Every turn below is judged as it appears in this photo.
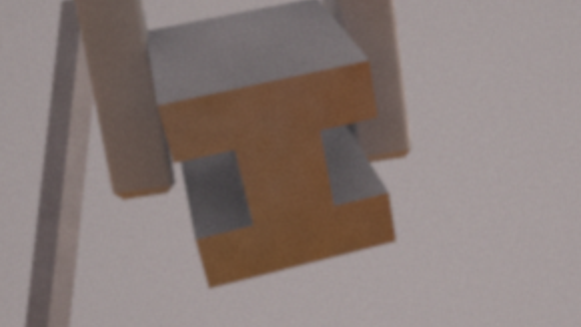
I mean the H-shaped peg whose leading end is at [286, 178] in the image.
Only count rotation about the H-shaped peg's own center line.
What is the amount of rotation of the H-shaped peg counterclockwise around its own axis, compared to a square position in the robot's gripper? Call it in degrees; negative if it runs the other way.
5
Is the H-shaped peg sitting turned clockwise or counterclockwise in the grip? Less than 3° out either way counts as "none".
Counterclockwise
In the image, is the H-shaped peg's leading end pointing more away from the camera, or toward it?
Toward
